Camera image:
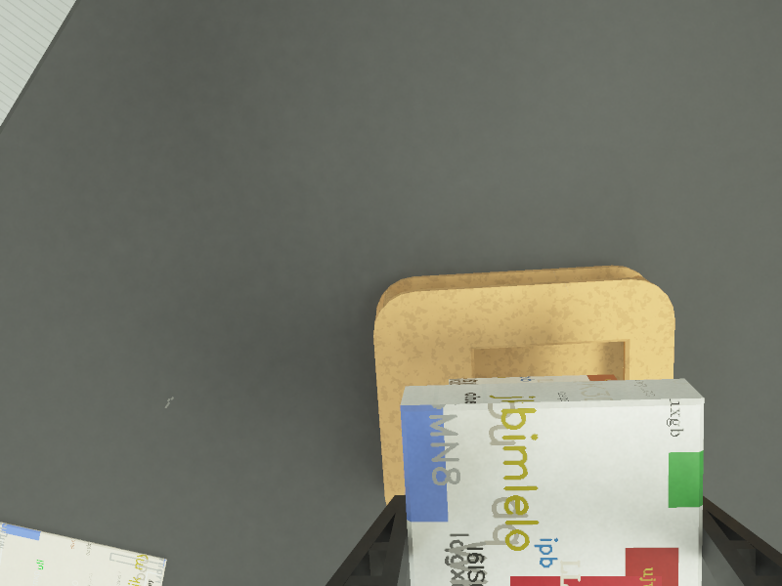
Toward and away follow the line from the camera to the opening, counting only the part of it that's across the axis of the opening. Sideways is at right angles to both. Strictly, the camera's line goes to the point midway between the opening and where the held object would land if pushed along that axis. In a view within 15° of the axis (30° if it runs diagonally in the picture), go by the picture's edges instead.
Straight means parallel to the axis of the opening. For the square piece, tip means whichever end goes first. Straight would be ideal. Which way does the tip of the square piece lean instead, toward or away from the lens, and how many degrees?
Away from the lens, 5°
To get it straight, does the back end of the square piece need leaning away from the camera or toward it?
Away from the camera
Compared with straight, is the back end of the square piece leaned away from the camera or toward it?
Toward the camera
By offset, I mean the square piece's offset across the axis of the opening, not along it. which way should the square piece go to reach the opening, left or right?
right
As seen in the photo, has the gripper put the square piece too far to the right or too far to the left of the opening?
It has put it too far to the left.
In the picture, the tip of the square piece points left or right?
right
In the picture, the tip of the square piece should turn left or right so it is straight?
left
